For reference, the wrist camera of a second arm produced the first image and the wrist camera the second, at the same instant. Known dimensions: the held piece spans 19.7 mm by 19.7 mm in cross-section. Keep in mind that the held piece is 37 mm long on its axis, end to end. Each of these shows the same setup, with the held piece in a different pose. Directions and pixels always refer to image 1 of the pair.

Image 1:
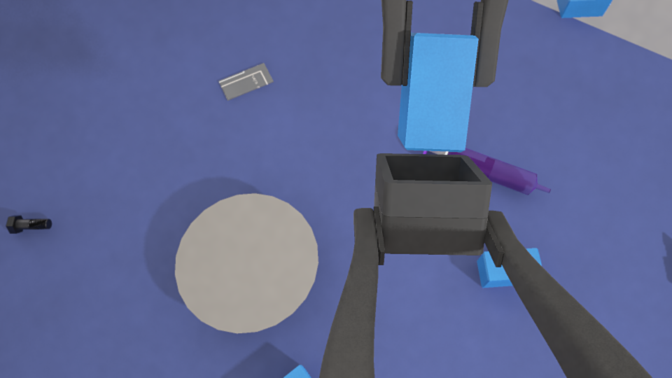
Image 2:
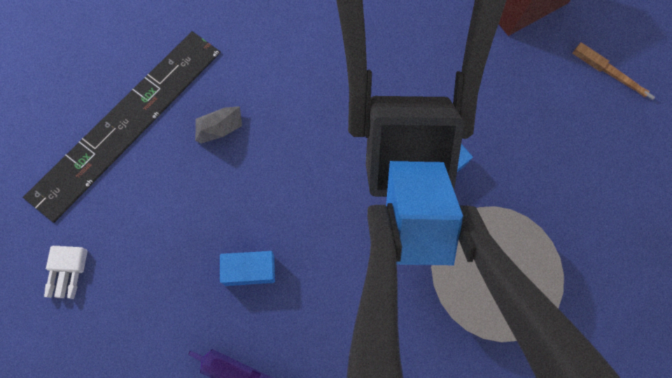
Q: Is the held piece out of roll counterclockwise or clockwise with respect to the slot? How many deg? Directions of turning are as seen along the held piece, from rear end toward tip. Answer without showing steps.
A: 0 deg
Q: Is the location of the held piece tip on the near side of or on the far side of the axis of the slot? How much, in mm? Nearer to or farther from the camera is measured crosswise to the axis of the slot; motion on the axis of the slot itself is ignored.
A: far side, 7.5 mm
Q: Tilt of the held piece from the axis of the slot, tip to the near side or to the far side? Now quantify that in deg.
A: near side, 2 deg
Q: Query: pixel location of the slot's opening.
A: [429, 167]
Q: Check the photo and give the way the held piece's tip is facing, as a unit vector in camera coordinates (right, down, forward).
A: [-0.04, 0.95, 0.30]
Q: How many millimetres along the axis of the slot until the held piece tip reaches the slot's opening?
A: 5.8 mm

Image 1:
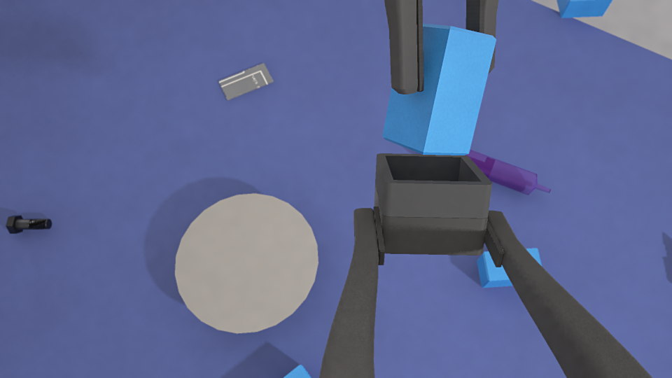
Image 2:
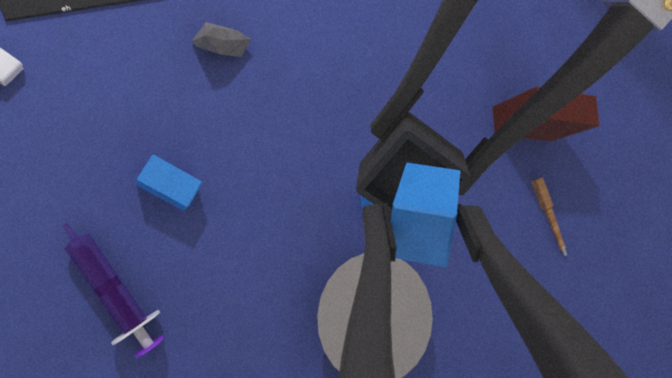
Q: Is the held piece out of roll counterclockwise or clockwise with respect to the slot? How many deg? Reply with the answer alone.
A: counterclockwise, 33 deg
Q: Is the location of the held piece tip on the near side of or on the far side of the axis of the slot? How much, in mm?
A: near side, 6.0 mm
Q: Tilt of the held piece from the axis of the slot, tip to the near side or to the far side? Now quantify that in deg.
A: near side, 5 deg
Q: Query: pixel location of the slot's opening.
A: [429, 167]
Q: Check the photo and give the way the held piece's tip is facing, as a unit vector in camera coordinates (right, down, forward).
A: [-0.16, 0.95, 0.27]
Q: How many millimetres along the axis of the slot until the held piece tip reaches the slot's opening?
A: 8.3 mm

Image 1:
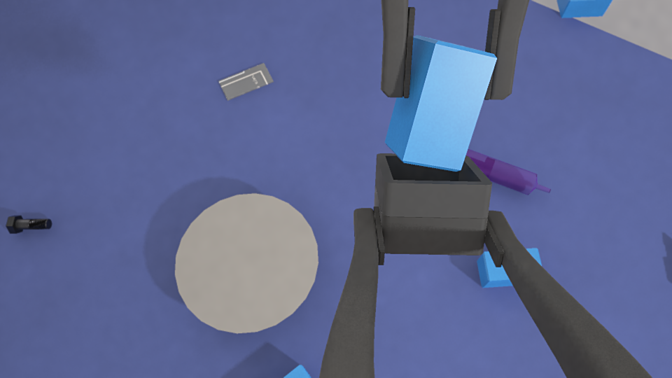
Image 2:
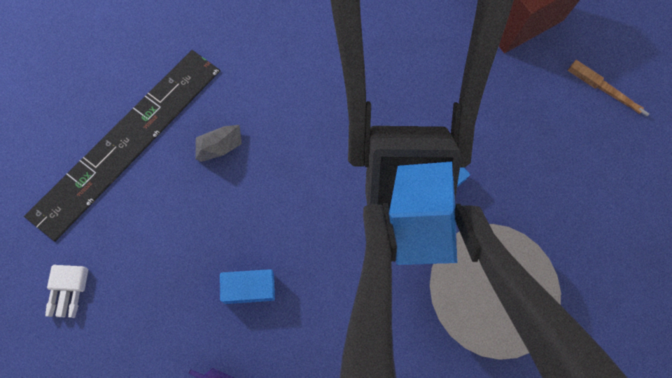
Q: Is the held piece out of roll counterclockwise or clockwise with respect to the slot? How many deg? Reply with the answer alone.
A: counterclockwise, 11 deg
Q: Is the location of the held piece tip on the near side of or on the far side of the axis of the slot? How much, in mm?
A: near side, 4.2 mm
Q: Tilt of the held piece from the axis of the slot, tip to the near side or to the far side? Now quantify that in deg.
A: near side, 3 deg
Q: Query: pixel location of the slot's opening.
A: [429, 167]
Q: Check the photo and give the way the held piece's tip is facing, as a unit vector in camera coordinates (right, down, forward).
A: [-0.22, 0.92, 0.32]
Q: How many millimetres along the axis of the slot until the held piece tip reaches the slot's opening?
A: 4.2 mm

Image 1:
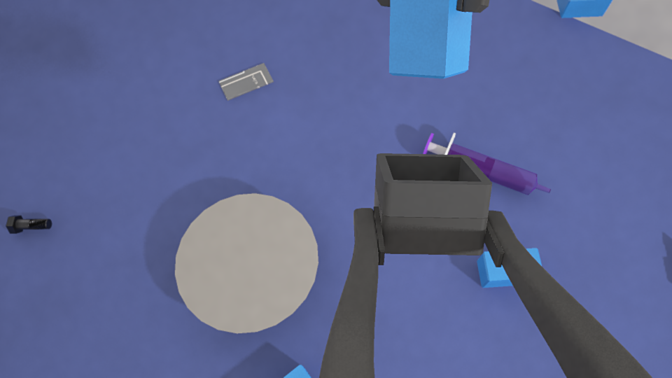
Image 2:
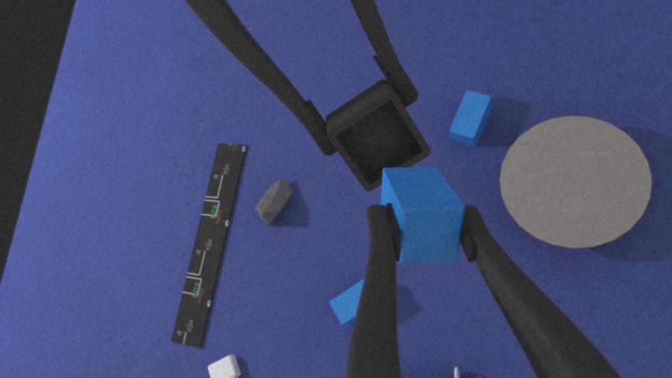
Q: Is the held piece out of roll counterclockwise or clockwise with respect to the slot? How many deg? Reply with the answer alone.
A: clockwise, 35 deg
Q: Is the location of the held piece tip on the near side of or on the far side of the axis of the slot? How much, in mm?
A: far side, 10.5 mm
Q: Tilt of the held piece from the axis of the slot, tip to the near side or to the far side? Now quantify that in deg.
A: 0 deg
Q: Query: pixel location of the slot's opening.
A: [429, 167]
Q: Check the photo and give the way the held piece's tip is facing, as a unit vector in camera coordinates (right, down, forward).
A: [0.02, 0.94, 0.34]
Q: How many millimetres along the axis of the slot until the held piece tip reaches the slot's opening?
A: 29.5 mm
